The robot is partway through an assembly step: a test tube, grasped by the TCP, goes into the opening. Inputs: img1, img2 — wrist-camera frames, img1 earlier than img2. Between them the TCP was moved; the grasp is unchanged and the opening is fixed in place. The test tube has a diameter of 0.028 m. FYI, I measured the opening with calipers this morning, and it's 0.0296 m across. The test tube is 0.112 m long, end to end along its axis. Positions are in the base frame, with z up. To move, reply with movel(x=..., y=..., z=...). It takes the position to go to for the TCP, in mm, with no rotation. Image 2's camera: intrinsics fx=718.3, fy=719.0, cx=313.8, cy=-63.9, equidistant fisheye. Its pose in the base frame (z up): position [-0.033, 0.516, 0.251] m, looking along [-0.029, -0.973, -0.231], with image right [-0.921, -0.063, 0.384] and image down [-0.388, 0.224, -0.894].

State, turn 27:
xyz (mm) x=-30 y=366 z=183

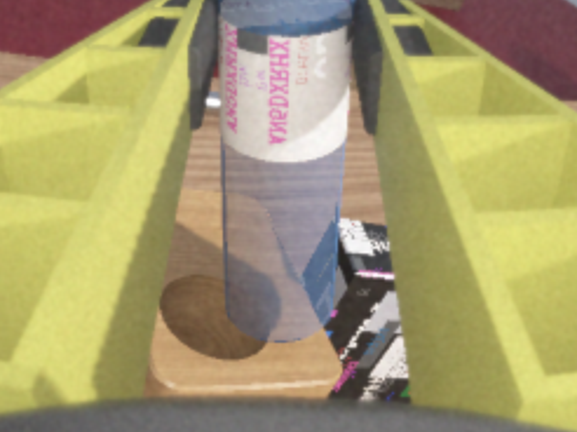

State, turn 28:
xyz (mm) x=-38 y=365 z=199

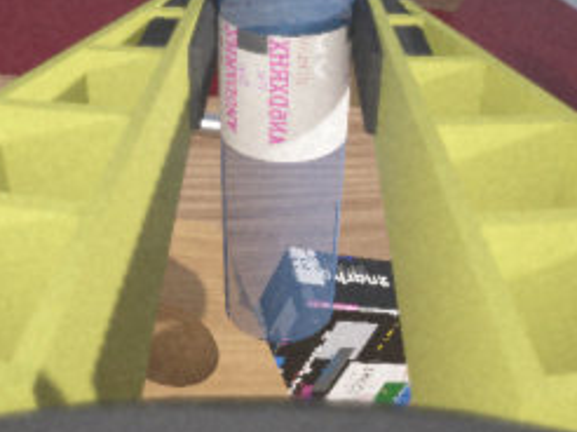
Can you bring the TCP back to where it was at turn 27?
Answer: movel(x=-30, y=366, z=183)
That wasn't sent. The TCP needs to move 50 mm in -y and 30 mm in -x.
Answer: movel(x=-68, y=315, z=199)
